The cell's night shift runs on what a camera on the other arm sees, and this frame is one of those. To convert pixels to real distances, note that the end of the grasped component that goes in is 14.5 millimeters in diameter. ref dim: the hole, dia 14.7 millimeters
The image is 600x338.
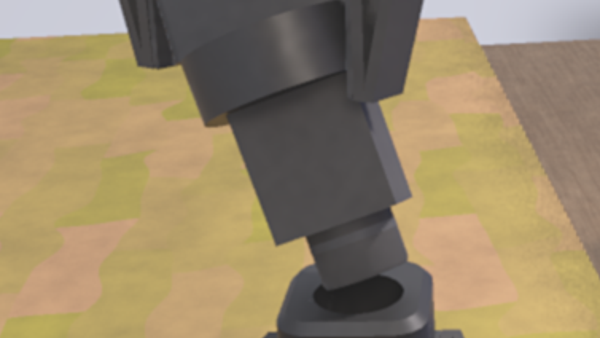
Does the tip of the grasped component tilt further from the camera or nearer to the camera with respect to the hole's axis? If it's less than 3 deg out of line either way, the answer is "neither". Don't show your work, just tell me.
nearer

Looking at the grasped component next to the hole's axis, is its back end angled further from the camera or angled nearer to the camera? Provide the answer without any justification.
further
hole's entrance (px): [358, 292]
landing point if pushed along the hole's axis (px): [368, 292]

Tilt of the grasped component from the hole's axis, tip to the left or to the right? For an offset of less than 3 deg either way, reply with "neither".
right
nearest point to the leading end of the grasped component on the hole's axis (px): [357, 275]
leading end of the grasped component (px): [367, 275]
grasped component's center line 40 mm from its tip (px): [278, 32]
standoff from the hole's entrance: 0.32 cm
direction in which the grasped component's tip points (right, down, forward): [0.33, 0.93, 0.15]

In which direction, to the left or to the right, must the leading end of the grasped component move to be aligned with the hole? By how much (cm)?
left, 0.17 cm

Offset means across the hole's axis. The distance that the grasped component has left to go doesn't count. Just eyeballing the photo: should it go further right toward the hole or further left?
It should go further left.
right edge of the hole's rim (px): [403, 289]
